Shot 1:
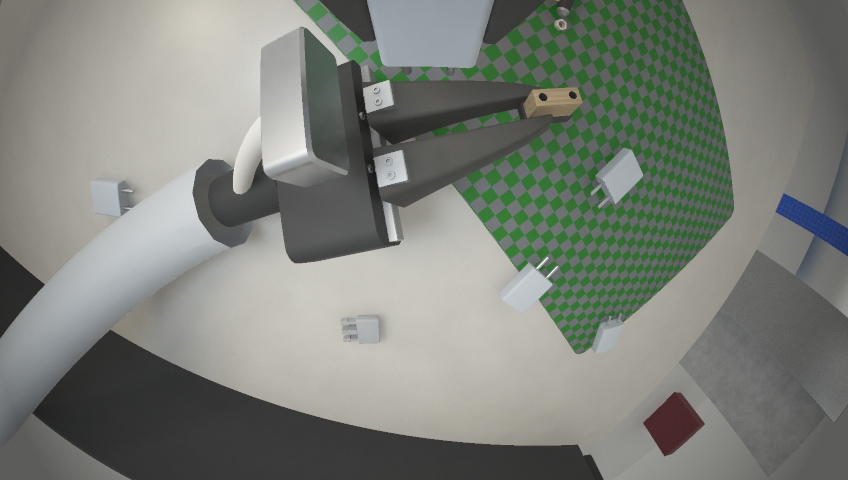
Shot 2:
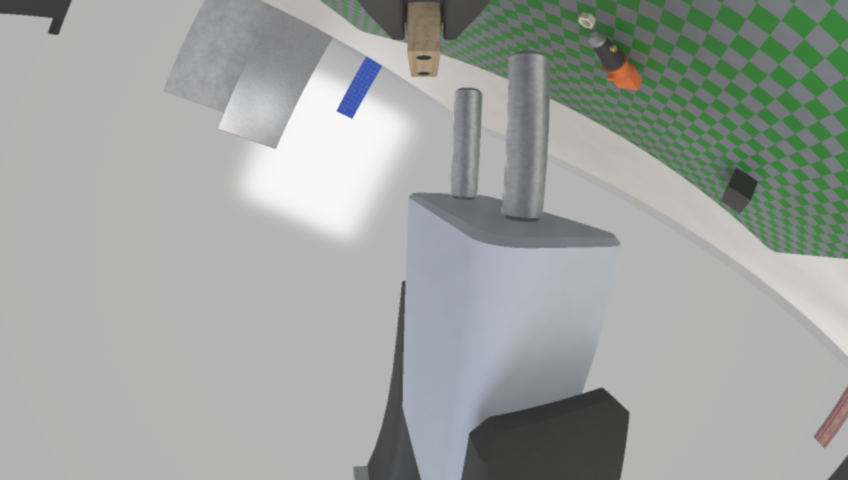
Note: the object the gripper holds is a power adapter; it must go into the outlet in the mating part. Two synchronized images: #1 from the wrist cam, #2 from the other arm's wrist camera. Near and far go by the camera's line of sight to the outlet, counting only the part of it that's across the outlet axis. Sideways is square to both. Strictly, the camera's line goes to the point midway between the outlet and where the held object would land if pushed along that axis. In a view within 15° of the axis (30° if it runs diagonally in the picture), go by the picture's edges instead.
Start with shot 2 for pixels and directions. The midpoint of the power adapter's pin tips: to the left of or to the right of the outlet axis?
right
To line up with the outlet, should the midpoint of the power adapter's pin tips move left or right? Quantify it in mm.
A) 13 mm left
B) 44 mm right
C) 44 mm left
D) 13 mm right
A
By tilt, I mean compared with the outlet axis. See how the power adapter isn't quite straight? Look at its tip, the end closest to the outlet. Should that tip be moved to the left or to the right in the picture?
Left
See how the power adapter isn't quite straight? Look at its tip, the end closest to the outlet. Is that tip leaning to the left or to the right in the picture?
Right
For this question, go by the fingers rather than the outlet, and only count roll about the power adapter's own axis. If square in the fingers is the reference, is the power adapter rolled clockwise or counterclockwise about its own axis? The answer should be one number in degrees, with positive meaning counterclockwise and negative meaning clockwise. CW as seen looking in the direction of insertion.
0
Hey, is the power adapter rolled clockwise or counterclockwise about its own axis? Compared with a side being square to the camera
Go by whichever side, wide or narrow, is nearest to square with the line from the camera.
clockwise
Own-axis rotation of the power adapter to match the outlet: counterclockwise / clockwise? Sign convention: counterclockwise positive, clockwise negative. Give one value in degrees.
+12
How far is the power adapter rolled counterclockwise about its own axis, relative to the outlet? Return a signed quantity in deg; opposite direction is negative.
-12
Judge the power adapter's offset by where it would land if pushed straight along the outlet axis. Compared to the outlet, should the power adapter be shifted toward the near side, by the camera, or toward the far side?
Toward the far side, 70 mm.
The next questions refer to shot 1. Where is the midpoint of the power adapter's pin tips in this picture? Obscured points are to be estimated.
(428, 71)
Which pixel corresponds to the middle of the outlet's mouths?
(558, 95)
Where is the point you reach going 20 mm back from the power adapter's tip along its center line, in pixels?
(428, 48)
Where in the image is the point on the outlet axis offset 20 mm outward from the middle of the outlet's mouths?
(572, 78)
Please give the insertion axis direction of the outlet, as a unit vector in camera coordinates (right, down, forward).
[0.01, 0.04, 1.00]
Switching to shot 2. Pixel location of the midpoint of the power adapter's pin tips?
(493, 75)
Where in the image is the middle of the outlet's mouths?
(423, 66)
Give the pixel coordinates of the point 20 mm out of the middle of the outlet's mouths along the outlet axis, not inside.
(423, 121)
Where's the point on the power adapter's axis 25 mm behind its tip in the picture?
(481, 262)
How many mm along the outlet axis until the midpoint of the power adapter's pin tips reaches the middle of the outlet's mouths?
24 mm
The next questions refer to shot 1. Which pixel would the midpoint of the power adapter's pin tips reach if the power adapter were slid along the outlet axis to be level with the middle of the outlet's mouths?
(428, 95)
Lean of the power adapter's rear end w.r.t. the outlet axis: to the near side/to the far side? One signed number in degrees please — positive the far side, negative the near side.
-2
